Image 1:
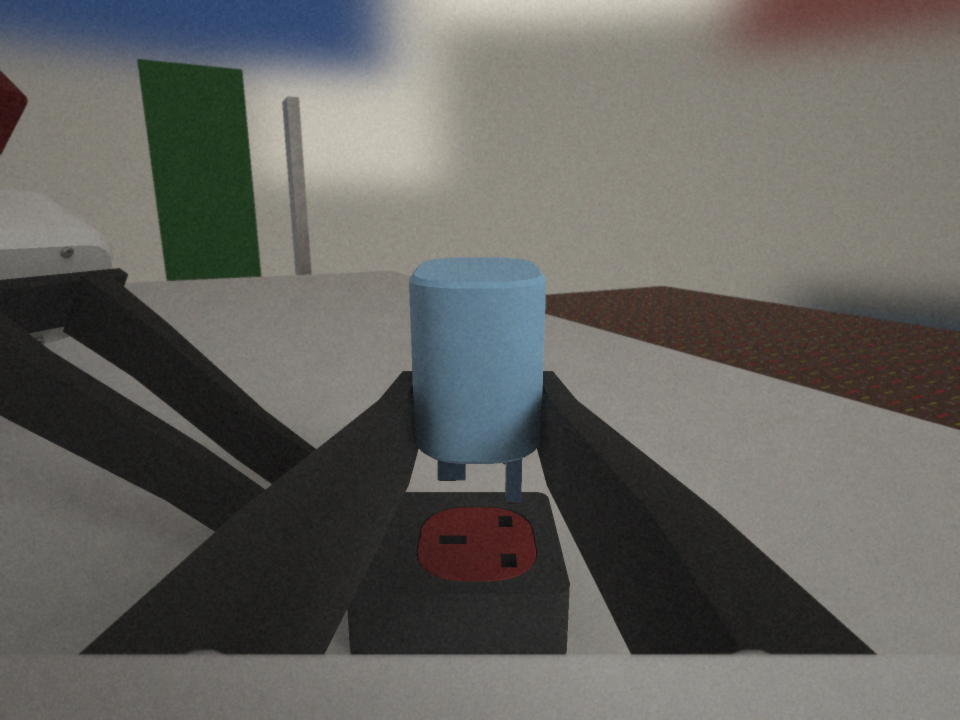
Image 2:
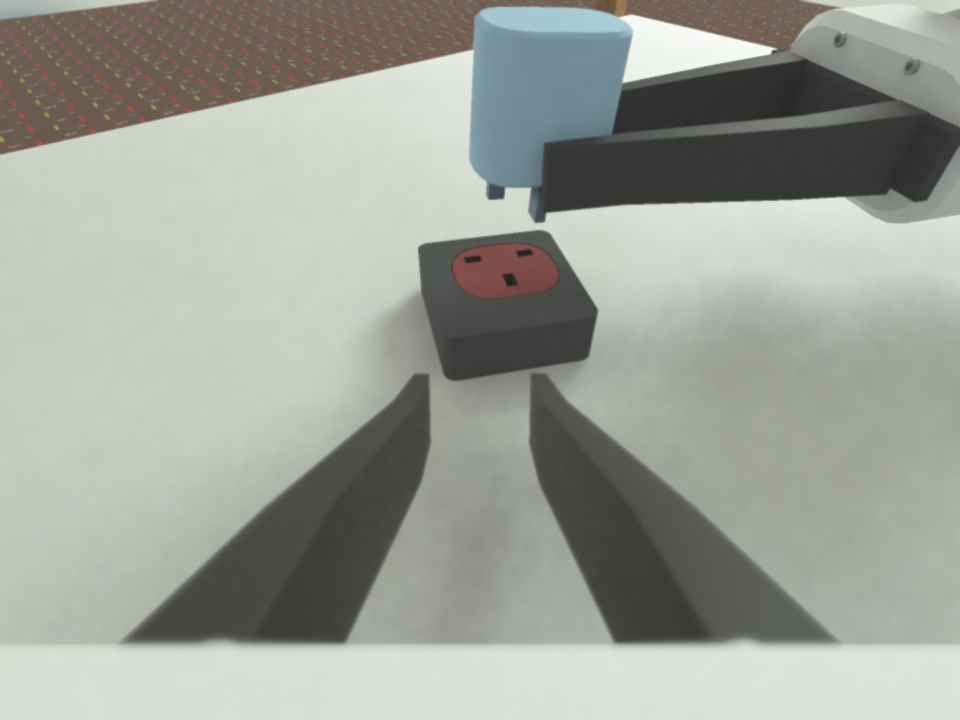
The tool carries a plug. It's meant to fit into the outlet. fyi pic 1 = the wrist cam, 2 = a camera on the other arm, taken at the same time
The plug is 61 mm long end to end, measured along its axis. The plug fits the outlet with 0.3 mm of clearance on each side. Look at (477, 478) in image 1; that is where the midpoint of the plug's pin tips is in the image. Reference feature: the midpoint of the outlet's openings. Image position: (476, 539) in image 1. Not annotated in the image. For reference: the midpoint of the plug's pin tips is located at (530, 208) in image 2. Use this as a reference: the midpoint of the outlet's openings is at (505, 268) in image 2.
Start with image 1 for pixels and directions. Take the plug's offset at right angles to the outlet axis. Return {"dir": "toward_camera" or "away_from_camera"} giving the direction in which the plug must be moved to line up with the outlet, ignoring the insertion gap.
{"dir": "away_from_camera"}
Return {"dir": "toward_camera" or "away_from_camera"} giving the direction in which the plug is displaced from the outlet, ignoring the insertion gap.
{"dir": "toward_camera"}
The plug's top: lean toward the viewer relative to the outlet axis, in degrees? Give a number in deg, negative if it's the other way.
3
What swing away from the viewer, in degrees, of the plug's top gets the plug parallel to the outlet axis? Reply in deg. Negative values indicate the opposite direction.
3
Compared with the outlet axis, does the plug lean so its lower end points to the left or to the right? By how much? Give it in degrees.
0°
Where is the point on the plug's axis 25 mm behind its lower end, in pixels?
(477, 397)
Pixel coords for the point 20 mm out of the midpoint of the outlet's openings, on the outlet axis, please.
(476, 481)
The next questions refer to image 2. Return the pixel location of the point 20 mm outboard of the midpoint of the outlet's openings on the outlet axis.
(507, 224)
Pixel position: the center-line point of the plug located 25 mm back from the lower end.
(538, 140)
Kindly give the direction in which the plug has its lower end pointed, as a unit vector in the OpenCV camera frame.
[-0.06, 0.73, 0.68]
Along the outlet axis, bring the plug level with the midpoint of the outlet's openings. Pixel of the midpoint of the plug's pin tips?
(525, 265)
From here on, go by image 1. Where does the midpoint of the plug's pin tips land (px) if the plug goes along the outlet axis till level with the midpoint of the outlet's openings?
(477, 555)
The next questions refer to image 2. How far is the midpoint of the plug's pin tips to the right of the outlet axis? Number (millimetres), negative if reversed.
8.0
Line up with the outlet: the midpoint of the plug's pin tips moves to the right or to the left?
left
